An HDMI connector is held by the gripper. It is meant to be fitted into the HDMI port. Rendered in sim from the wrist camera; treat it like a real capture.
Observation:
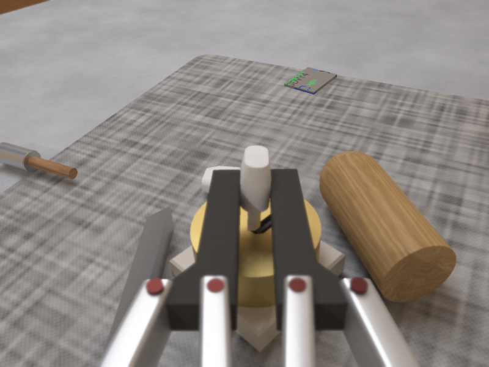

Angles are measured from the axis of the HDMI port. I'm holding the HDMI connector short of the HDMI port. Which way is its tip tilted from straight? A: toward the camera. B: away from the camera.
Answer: A
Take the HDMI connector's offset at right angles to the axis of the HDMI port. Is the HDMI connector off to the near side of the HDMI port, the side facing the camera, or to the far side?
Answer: near
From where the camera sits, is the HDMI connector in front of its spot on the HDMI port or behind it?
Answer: in front
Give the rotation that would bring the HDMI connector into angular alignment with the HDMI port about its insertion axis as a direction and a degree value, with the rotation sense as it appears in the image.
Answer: clockwise 44.4 deg
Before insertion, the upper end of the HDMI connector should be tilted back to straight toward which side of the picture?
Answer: Left
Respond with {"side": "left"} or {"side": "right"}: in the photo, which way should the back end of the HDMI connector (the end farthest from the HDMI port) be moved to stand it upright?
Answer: {"side": "left"}
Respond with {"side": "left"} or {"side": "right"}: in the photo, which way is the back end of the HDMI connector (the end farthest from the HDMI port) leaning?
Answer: {"side": "right"}
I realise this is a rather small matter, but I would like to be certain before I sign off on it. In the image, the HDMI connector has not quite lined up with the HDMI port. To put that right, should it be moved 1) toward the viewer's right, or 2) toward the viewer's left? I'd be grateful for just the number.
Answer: 1
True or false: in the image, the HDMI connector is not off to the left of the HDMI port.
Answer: False
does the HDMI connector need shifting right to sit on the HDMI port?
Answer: yes
